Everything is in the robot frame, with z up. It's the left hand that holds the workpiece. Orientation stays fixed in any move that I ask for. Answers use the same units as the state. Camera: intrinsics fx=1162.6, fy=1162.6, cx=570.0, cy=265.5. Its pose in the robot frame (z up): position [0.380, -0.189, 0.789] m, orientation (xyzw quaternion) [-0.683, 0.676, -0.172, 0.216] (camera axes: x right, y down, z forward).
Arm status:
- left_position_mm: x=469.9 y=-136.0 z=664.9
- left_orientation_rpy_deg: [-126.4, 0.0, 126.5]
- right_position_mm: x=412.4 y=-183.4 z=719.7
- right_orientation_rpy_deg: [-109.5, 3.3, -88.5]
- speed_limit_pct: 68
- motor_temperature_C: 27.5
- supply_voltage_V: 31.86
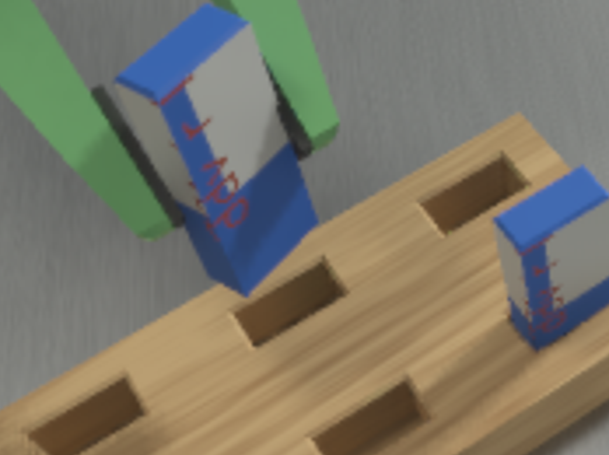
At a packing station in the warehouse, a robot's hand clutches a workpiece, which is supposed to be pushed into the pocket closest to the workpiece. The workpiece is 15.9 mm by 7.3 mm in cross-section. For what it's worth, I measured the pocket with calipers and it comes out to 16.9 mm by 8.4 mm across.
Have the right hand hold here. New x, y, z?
x=412.4 y=-183.4 z=719.7

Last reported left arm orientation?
[-126.4, 0.0, 126.5]
